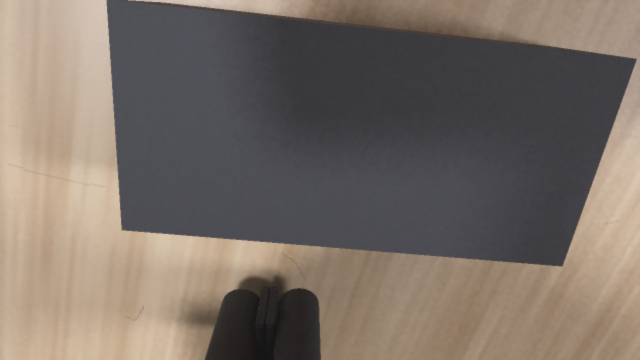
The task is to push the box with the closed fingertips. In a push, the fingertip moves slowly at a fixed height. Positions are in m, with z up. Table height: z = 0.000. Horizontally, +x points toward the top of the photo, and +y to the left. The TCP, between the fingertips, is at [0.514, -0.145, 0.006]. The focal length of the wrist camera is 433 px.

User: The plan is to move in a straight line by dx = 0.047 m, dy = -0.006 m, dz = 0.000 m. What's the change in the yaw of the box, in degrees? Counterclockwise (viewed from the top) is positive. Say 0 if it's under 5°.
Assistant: -21
